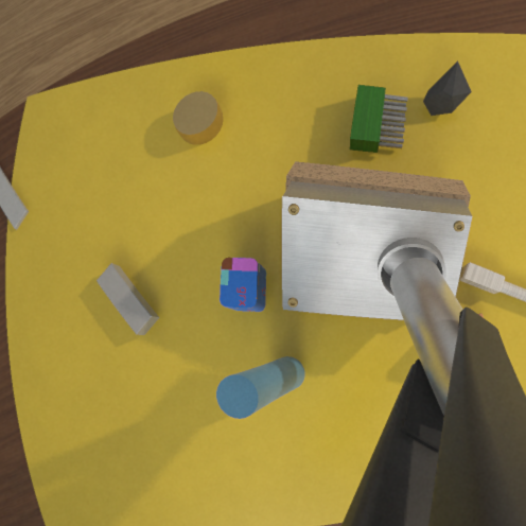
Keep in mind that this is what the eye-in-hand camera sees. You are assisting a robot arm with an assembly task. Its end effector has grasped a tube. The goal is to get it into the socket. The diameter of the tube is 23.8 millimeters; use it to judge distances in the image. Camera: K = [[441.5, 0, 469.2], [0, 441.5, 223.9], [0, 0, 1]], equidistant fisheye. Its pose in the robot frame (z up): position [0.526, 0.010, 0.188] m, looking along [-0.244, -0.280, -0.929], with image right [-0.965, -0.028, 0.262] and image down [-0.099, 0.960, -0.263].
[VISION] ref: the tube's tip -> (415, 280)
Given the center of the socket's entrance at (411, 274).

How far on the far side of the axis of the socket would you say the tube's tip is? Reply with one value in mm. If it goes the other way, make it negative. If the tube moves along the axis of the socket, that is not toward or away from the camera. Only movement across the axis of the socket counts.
0.4

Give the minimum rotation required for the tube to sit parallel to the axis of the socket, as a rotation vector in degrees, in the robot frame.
[-2, 7, -6]

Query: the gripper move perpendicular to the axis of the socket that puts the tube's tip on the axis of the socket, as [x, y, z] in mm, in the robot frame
[1.4, -0.1, 0.1]

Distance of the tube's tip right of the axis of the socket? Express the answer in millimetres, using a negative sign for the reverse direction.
1.3

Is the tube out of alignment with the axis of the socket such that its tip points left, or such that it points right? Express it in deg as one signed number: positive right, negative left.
-10

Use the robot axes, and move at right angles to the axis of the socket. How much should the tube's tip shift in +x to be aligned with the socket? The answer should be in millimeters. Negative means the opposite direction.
1.4

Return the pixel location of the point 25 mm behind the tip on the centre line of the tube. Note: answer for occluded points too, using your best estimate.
(430, 310)

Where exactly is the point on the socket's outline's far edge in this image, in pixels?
(415, 299)

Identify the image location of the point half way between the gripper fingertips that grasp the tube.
(453, 346)

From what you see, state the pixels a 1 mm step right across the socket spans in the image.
2.1

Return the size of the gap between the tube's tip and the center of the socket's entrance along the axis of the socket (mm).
4.6 mm

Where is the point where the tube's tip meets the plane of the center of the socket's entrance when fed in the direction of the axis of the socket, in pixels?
(414, 275)
